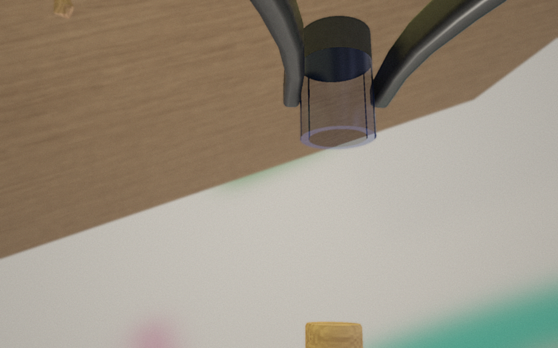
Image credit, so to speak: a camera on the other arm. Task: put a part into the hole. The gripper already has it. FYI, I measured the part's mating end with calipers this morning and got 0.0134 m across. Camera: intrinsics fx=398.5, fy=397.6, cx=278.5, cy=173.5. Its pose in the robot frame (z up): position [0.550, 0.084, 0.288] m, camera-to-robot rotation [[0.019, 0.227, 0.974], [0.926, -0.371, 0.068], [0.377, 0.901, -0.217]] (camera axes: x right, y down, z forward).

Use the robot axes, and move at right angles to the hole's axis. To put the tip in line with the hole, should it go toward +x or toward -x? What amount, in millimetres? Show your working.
Move to the right ≈ 2.6 mm, along [-0.12, 0.92, 0.37]
Move away from the viewer ≈ 0.0 mm, along [0.99, 0.11, 0.05]
x: 2.6 × -0.12 + 0.0 × 0.99 = -0.3 mm
=> -x, 0.3 mm

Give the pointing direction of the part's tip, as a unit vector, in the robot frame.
[0.06, 0.39, -0.92]

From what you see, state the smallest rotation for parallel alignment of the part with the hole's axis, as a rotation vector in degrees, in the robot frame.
[-1, 3, 1]

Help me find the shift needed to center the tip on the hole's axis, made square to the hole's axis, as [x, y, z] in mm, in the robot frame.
[-0.3, 2.4, 1.0]

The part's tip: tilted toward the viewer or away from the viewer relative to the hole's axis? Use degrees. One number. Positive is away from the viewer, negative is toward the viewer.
4

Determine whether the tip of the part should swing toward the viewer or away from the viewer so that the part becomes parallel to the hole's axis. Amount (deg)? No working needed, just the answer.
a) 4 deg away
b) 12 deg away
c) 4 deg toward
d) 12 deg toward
c
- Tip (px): (333, 323)
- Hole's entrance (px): (337, 138)
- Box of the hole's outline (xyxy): [308, 128, 367, 147]
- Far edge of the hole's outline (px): (337, 147)
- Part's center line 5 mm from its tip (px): (333, 346)
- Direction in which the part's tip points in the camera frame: [0.01, -0.96, 0.29]
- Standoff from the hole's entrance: 45.8 mm
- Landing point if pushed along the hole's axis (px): (328, 139)
